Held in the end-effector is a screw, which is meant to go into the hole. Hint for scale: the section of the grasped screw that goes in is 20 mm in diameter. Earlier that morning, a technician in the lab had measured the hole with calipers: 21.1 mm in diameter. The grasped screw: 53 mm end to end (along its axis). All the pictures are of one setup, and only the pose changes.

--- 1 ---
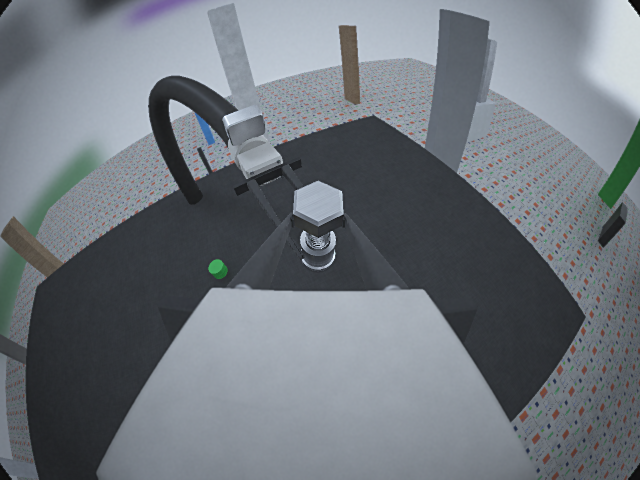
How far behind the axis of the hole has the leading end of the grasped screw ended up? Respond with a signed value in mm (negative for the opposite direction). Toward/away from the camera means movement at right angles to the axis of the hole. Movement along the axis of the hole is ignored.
0.0

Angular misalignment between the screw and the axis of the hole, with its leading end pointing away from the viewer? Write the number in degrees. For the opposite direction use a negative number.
0.0
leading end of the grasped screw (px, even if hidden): (318, 238)
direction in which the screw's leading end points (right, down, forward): [-0.01, 0.45, 0.90]
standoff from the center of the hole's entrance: 1.8 mm

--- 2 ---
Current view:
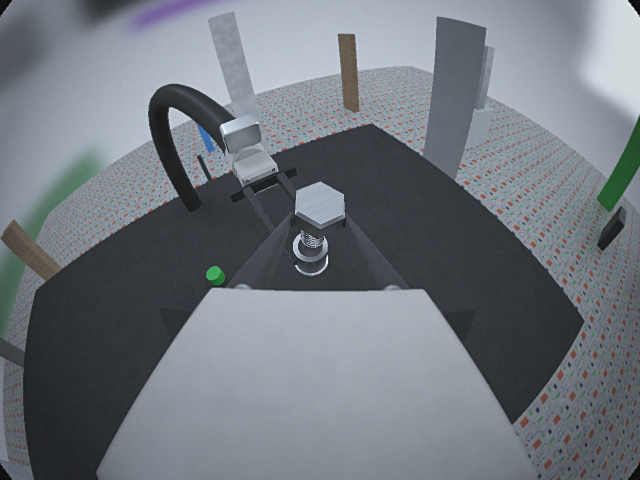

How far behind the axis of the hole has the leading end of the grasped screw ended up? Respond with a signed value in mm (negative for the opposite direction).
4.1

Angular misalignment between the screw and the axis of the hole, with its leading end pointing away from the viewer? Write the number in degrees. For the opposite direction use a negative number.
5.1
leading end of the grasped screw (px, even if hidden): (312, 237)
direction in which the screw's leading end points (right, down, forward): [-0.13, 0.40, 0.91]
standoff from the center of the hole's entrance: 7.6 mm

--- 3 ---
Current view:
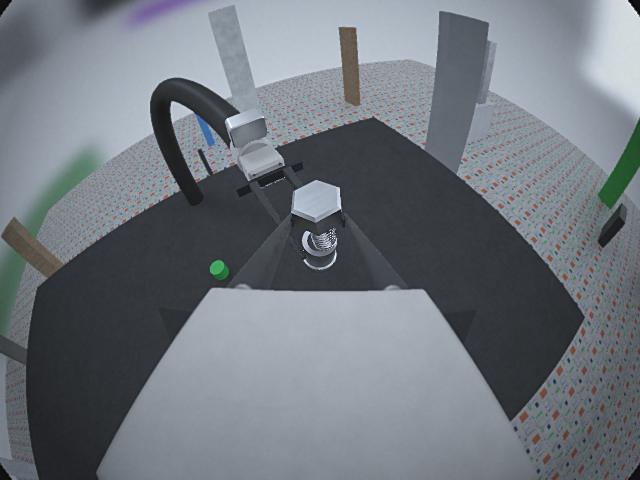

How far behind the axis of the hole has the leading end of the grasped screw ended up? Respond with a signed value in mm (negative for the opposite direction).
-3.4

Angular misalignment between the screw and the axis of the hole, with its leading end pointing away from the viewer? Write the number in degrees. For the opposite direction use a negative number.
-3.7
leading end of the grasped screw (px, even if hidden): (324, 240)
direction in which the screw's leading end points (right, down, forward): [0.13, 0.51, 0.85]
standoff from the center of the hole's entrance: 6.9 mm

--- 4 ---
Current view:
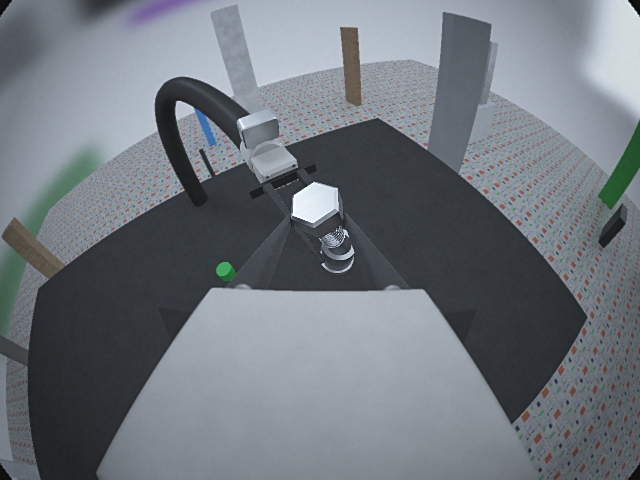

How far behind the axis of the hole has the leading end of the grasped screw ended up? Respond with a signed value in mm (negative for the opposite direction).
0.9

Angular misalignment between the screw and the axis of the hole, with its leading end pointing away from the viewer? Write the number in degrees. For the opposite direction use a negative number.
4.0
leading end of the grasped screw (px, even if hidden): (333, 237)
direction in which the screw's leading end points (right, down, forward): [0.28, 0.42, 0.86]
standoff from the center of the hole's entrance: 8.0 mm

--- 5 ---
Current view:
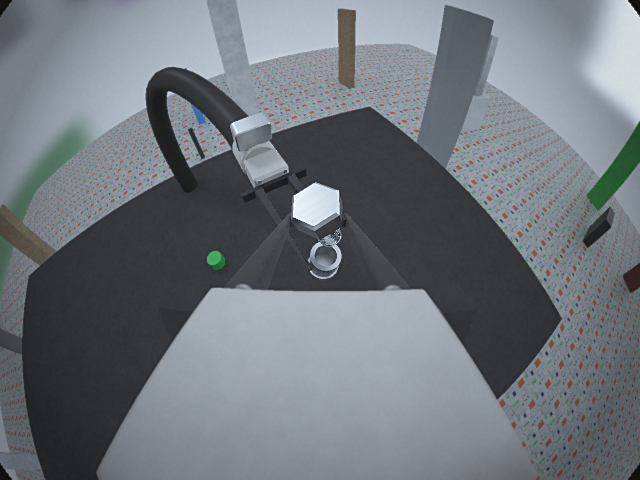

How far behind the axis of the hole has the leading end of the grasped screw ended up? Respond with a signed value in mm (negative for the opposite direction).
6.3
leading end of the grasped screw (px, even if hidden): (329, 236)
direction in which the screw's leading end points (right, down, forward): [0.22, 0.37, 0.90]

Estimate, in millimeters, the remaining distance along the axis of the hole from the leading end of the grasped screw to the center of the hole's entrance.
Hard to tell at this size: probably 24 to 48 mm. A closer look would settle it.

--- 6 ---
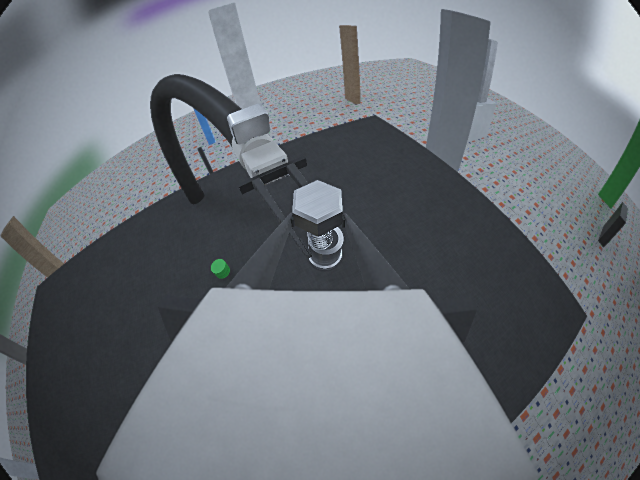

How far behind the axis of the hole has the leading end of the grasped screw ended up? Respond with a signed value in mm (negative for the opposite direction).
-2.1

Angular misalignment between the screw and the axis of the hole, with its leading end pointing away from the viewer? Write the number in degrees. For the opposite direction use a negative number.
-2.5
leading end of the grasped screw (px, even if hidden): (320, 239)
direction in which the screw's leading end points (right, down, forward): [0.04, 0.49, 0.87]
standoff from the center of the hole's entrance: 0.8 mm

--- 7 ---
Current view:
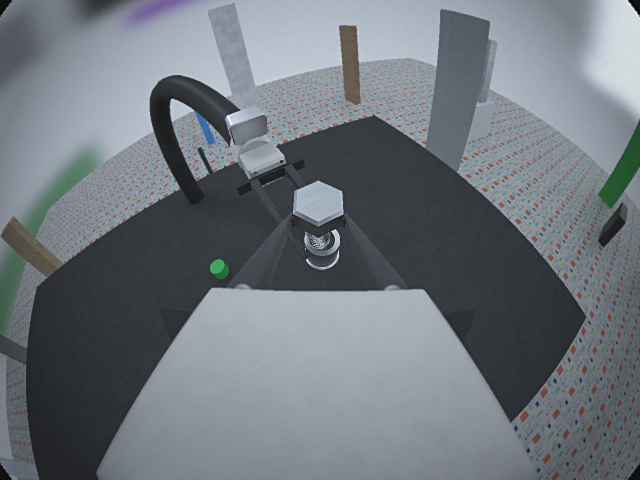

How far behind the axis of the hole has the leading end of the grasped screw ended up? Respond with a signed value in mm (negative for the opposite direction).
-0.2

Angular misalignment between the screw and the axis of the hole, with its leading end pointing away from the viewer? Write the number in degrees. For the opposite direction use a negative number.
0.0
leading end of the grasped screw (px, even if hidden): (318, 238)
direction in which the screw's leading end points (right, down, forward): [-0.01, 0.45, 0.90]
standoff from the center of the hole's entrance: 1.8 mm

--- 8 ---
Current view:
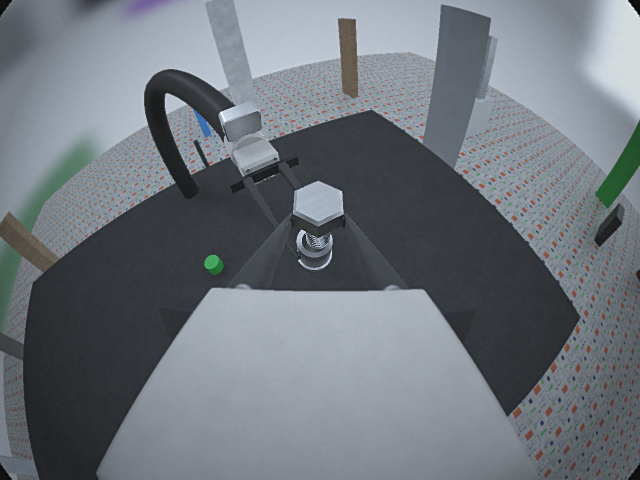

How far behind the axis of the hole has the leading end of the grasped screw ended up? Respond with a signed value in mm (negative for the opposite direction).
1.8

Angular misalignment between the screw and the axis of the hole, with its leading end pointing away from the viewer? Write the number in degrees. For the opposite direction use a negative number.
-1.7
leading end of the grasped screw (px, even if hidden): (318, 238)
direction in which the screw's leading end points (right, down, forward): [-0.01, 0.45, 0.90]
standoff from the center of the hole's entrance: 0.5 mm
